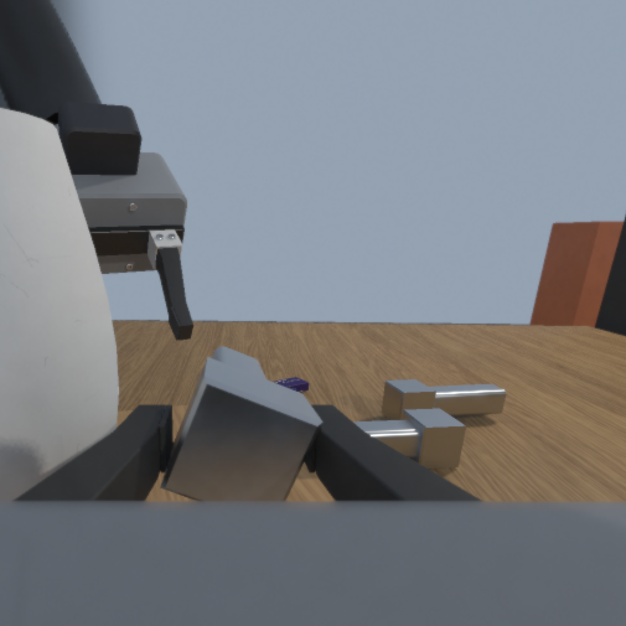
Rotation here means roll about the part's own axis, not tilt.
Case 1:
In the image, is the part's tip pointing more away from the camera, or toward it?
away
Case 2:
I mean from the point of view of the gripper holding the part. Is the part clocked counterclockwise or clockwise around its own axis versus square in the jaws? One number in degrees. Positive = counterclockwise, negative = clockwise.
-22
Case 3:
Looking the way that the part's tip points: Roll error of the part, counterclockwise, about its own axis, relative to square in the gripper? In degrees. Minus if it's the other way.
-22
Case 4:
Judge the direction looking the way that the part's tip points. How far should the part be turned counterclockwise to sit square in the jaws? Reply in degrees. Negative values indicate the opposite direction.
22
